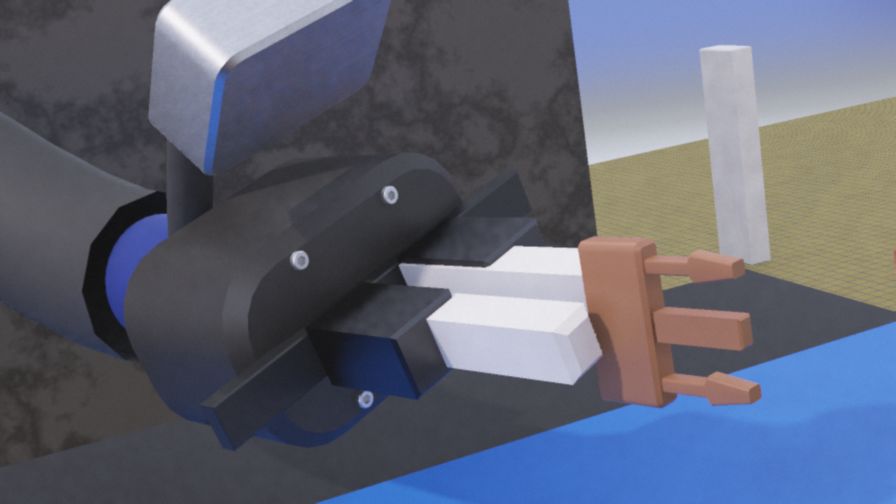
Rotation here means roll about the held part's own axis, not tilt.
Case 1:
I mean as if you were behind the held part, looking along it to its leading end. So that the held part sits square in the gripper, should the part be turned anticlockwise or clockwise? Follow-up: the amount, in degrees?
16° clockwise
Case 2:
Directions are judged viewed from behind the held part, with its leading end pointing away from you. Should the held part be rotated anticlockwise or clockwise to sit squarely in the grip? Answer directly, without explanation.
Clockwise
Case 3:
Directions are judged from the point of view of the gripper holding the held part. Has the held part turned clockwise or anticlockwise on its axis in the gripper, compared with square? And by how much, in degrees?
16° anticlockwise
